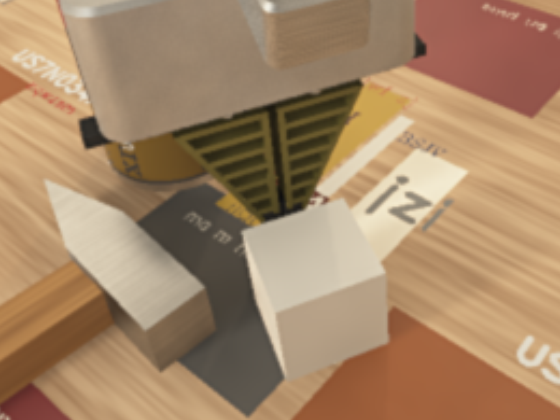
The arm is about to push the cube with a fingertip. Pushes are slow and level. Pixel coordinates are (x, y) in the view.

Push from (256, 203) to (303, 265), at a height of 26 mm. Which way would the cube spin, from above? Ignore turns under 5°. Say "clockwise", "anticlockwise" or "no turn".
no turn
